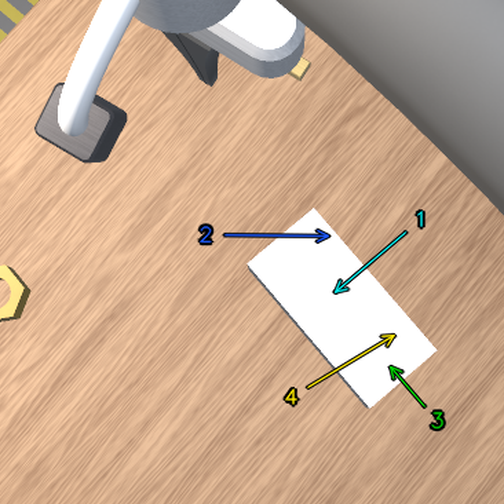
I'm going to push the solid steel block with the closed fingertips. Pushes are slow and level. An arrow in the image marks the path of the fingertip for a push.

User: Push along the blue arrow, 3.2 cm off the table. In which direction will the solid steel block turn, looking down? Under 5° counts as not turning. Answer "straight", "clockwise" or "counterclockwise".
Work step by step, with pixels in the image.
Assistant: The push goes from (224, 235) to (328, 236).
In the image, it goes mostly right.
The center of mass is at (340, 309).
The push's line passes above the center of mass.
Pushing right, above the center of mass, turns it clockwise.
Answer: clockwise
